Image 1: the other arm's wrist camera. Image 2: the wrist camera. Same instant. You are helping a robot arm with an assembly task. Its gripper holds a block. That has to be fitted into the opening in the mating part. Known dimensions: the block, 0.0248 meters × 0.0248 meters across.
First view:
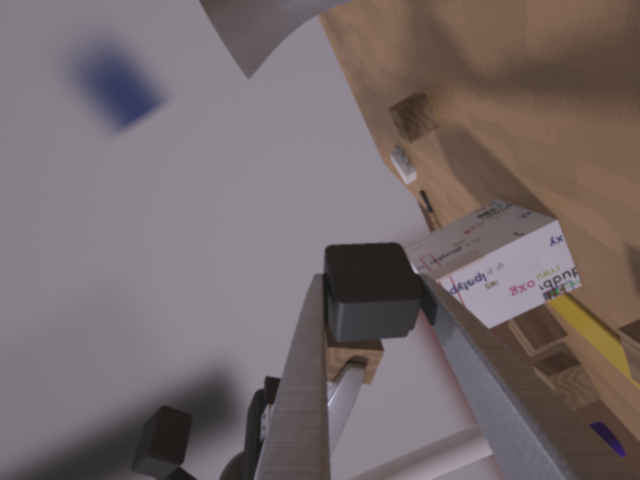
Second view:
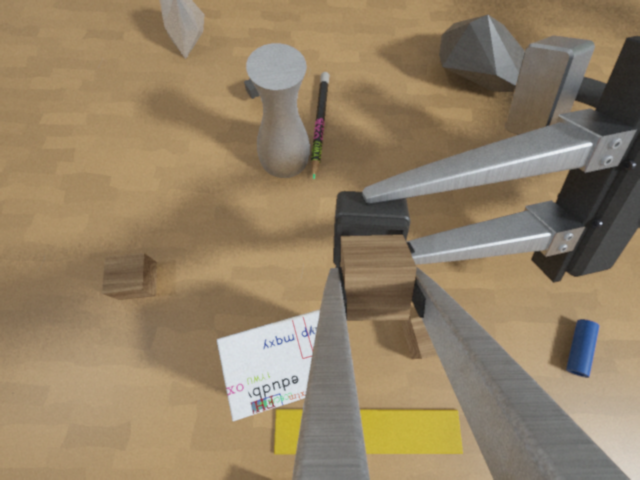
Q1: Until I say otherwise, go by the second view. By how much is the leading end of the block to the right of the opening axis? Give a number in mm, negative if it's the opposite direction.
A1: +0.2
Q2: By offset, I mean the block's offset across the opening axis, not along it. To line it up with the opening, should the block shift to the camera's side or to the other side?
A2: the other side
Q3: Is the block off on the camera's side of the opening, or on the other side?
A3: the camera's side
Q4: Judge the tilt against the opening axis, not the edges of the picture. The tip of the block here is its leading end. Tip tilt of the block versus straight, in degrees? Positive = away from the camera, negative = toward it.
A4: +8.8°
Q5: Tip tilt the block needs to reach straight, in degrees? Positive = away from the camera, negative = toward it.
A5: -8.8°
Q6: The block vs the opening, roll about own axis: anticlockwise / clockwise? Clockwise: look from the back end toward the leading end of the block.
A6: anticlockwise
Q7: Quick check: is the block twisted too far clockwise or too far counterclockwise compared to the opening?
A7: counterclockwise
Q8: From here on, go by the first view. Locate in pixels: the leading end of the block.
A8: (351, 327)
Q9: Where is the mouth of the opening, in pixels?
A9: (364, 310)
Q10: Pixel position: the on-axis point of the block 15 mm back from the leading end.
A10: (343, 350)
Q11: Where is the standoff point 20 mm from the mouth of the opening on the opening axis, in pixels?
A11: (359, 339)
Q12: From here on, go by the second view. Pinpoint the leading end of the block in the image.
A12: (370, 261)
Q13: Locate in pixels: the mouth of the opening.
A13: (369, 251)
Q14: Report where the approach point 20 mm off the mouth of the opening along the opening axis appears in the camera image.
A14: (370, 283)
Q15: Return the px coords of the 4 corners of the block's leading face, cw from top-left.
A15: (341, 236), (402, 235), (396, 284), (340, 285)
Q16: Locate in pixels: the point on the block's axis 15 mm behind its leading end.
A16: (375, 283)
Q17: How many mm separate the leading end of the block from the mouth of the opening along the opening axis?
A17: 11.3 mm
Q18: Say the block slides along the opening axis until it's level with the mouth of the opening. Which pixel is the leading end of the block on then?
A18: (369, 243)
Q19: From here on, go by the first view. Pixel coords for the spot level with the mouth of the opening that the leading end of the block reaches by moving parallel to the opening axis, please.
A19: (353, 310)
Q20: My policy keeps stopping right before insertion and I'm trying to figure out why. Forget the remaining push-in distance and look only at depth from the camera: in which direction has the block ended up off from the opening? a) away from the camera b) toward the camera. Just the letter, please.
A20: b
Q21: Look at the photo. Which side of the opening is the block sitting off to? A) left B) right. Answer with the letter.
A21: A
